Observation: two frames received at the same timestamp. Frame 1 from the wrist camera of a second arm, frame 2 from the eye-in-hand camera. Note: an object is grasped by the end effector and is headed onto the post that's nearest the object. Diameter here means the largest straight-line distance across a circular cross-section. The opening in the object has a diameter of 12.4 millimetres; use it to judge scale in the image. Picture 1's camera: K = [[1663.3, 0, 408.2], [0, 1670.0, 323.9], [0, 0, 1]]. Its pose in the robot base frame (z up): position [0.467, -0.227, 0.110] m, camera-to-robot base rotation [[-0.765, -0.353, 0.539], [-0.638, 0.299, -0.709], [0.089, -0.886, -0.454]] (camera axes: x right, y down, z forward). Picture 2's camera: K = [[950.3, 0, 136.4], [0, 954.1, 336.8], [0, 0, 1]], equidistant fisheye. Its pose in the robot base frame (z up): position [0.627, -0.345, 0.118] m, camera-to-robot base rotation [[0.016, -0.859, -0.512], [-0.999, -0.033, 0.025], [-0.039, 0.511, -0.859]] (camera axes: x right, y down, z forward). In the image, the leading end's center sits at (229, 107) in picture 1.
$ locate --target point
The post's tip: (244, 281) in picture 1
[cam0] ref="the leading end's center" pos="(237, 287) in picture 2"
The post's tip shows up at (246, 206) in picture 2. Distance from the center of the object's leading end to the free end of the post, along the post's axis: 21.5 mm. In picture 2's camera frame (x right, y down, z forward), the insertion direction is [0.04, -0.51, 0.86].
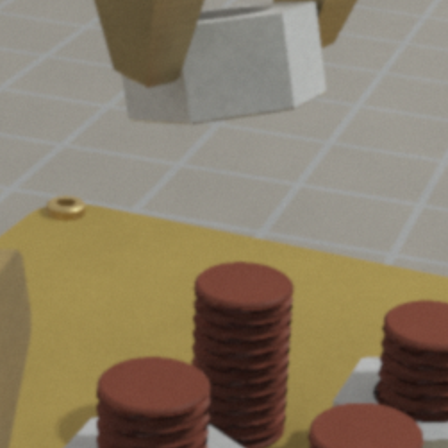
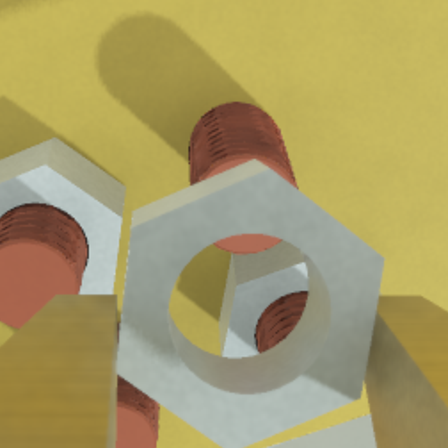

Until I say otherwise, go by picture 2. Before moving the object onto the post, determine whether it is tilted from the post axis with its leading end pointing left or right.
left

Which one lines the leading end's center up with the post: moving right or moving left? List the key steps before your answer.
Leading end at (237, 287), post at (246, 206)
Gap along the axis ≈ 21.5 mm
Pushed straight on, it lands at (226, 192)
Its miss has a component of 17.8 px left
Scale that way ≈ 9.4 px/mm
Offset = 17.8 / 9.4 = 1.9 mm
So: right

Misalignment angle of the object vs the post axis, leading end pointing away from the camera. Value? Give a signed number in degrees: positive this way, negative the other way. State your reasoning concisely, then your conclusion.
If it were straight, the object would be seen about 28° from end-on
It's seen about 13° from end-on
Its tail end leans 28 - 13 = 15° towards the camera, so its leading end points away from the camera
So: 15

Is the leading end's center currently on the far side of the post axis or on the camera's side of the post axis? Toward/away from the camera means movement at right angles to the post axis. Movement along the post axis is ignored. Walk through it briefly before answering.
Picture 2: leading end at (237, 287), post at (246, 206)
Picture 1: leading end at (229, 107), post at (244, 281)
Let g be the gap along the axis, d the offset away from picture 2's camera, and s the offset to the right in picture 2
s ≈ -1.9 mm
In picture 2 it looks 6.7 mm out along the axis: 0.39 g + 0.92 d + 0.02 s = 6.7
In picture 1 it looks 19.1 mm out along the axis: 0.9 g - 0.24 d + 0.37 s = 19.1
Solving: g = 21.5 mm, d = -1.8 mm
So: camera's side
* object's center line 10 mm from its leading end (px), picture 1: (216, 16)
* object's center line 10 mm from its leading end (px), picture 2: (250, 314)
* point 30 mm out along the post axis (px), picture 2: (269, 356)
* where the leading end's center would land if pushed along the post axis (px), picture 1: (221, 282)

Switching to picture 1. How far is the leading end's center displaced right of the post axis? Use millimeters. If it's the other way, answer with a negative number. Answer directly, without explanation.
-2.6

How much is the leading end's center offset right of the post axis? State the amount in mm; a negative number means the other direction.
-2.6
